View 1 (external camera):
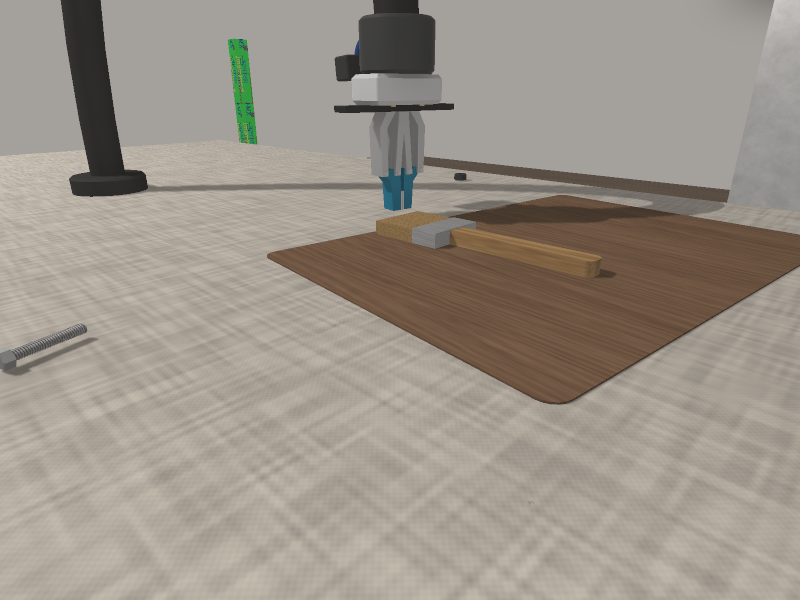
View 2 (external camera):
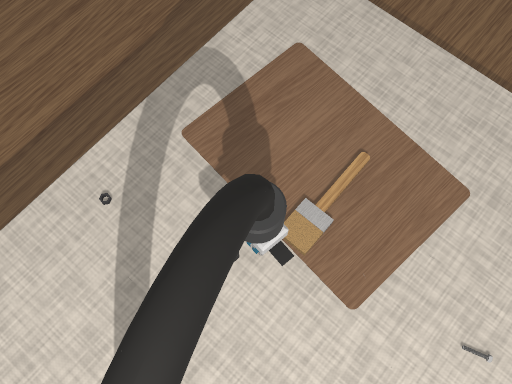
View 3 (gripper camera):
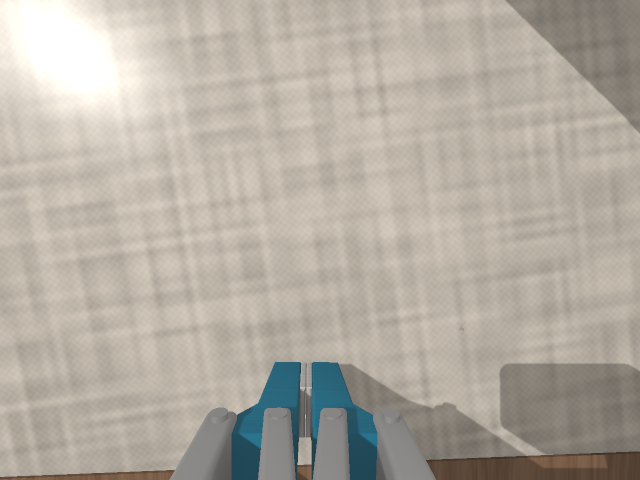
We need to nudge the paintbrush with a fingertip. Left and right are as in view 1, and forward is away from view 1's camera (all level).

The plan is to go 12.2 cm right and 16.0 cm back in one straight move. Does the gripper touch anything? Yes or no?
Yes
